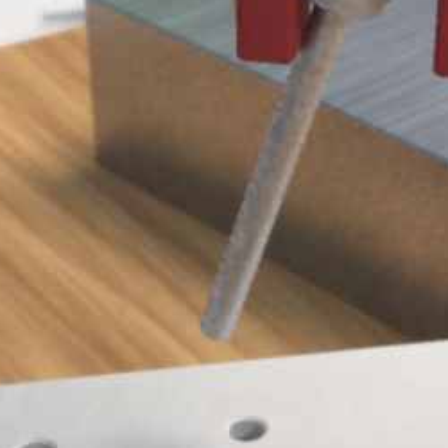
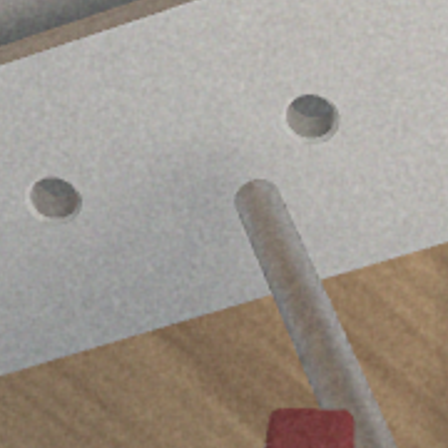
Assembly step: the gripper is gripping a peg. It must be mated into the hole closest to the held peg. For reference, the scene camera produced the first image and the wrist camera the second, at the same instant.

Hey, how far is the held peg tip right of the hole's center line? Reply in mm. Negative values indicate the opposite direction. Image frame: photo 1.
-3.7
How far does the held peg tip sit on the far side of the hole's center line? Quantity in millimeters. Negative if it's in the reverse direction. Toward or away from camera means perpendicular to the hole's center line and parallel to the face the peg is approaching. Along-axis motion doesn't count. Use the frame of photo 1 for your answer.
0.9
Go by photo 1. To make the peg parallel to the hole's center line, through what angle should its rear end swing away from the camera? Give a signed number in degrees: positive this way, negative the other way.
4
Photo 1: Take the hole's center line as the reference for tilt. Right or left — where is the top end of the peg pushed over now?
It is pushed over to the right.
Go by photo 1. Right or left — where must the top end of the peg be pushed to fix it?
It must be pushed to the left.
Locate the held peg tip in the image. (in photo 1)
(215, 329)
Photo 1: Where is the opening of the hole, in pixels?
(246, 428)
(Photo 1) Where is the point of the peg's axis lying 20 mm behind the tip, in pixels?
(262, 200)
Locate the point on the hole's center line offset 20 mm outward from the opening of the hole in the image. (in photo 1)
(244, 298)
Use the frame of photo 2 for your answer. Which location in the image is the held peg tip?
(257, 199)
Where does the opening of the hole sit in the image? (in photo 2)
(310, 119)
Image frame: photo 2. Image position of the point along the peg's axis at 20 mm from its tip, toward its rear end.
(312, 323)
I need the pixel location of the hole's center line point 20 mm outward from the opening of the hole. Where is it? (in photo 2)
(295, 231)
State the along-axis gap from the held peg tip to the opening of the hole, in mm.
14.8
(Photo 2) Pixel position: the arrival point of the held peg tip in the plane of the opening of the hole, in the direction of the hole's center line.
(270, 117)
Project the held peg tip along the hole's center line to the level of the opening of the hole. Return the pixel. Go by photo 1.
(217, 424)
